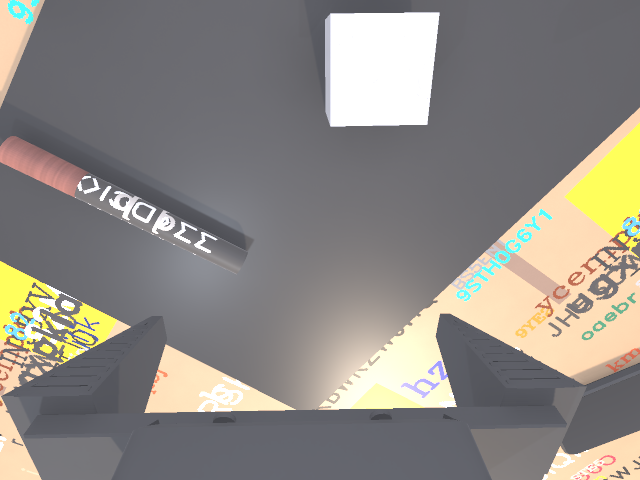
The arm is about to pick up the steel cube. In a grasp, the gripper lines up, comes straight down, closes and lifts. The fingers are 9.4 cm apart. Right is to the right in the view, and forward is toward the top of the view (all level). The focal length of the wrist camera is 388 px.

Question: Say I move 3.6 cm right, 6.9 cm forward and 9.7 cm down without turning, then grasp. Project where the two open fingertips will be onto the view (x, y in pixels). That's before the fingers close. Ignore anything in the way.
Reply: (277, 83) and (467, 87)

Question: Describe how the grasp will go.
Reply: It's held firmly, and lifts cleanly.
